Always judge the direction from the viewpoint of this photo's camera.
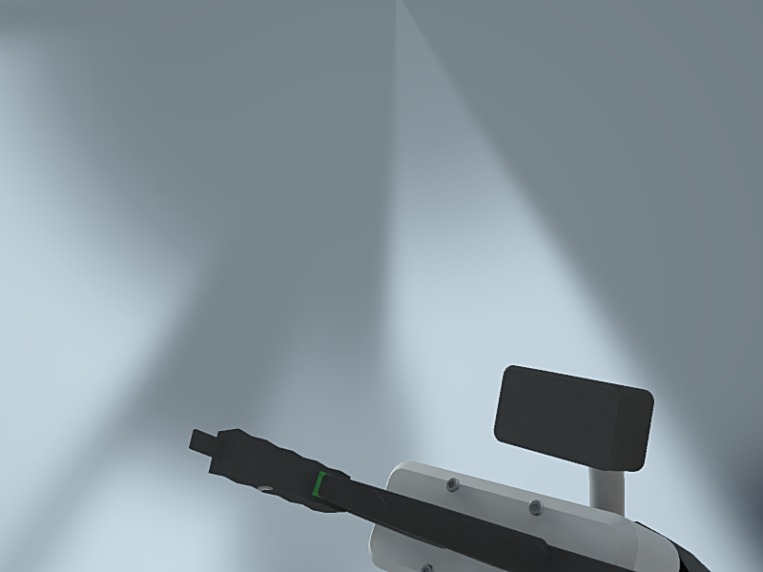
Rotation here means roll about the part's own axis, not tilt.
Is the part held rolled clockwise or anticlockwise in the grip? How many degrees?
15 degrees anticlockwise

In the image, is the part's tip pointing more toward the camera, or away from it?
Toward

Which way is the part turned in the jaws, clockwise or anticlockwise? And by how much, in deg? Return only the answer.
15 degrees anticlockwise
